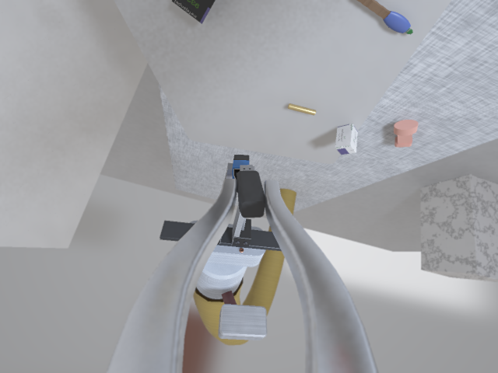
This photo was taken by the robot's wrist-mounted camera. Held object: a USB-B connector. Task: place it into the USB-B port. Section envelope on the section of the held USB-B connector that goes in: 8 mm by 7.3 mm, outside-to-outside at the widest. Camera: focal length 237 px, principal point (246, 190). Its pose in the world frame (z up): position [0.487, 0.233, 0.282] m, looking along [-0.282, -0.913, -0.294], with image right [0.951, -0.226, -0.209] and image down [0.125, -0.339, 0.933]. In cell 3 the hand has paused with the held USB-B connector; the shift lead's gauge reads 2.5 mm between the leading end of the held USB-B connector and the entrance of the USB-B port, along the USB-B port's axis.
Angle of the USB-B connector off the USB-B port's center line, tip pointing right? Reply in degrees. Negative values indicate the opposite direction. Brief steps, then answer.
Tip at (246, 169)
30 mm back along its center line: (250, 195)
If it were straight, that would be at (245, 192)
The difference has a component of 4.9 px right
At about 1.84 px/mm, that's 4.9 / 1.84 = 2.7 mm
Its back end leans asin(2.7 / 30) = 5° that way, so its tip points left
Final answer: -5
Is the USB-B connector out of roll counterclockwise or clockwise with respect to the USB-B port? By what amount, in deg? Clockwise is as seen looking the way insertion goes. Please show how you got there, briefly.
Across its tip, its midline runs from (240, 169) to (252, 169)
Matched to the USB-B port, that would run from (240, 169) to (252, 169)
So it's rolled about 0°
Final answer: 0°
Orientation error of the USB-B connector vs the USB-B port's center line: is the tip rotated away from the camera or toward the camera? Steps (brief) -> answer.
If it were straight, the USB-B connector would be seen about 24° from end-on
It's seen about 28° from end-on
Its back end leans 28 - 24 = 4° away from the camera, so its tip points toward the camera
Final answer: toward
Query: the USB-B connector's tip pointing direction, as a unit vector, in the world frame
[-0.38, -0.57, -0.73]
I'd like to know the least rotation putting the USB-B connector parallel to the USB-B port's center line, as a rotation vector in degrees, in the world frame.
[-3, -3, 4]
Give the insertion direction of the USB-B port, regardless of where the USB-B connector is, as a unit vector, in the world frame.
[-0.30, -0.63, -0.71]
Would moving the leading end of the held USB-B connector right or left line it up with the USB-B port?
left
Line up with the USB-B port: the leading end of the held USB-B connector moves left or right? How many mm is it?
3.4 mm left
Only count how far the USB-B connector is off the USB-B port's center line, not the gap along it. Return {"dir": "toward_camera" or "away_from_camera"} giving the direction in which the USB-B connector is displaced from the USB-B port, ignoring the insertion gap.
{"dir": "toward_camera"}
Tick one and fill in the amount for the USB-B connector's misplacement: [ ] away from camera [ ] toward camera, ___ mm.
Toward camera, 4.9 mm
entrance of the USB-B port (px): (240, 174)
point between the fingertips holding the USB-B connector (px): (250, 185)
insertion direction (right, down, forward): [0.00, -0.49, 0.87]
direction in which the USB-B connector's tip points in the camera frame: [-0.08, -0.54, 0.84]
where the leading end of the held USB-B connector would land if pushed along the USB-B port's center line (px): (246, 168)
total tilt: 6°
